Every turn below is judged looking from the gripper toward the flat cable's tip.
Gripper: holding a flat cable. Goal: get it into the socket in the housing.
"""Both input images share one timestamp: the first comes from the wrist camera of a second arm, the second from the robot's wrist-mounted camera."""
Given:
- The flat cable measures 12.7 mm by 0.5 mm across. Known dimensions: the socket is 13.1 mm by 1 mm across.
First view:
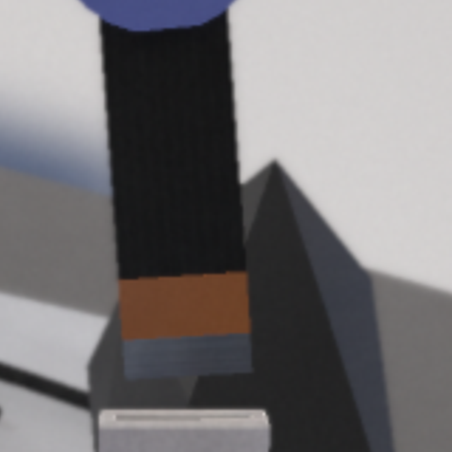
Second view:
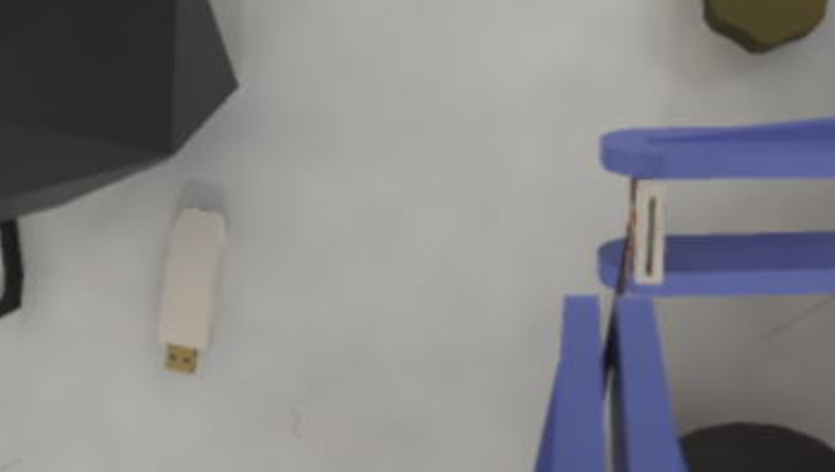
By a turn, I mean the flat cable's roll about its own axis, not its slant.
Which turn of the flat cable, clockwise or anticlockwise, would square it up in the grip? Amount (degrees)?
3° anticlockwise

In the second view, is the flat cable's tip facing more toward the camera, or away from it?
away
